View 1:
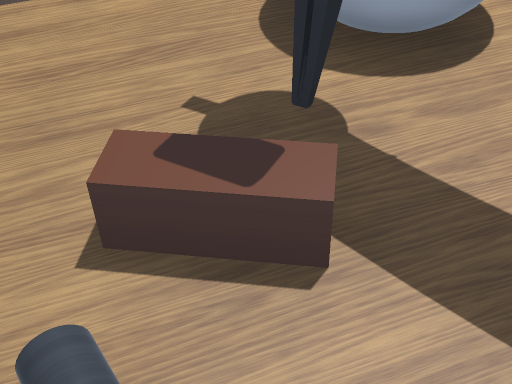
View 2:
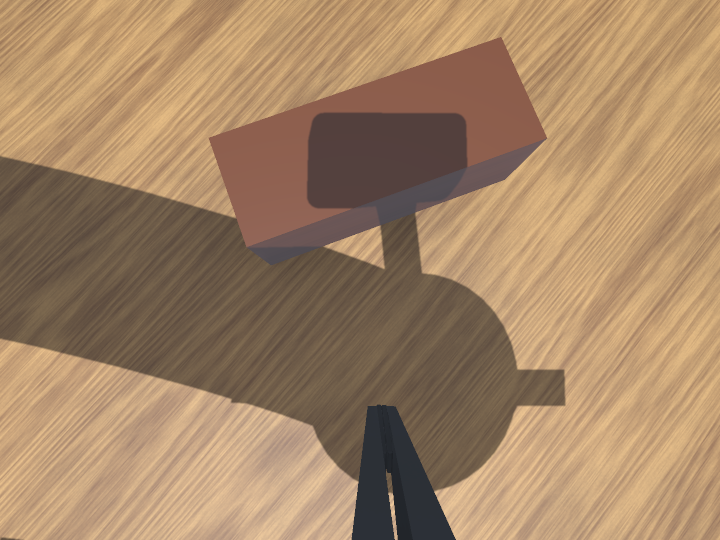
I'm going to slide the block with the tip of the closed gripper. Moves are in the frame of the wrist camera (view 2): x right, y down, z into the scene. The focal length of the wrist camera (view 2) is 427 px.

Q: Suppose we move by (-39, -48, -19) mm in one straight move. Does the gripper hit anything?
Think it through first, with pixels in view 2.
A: Path of the gripper's tip: (381, 413) to (262, 283)
Height above the table: 15 mm to 40 mm
Nothing is in the way.
Answer: No
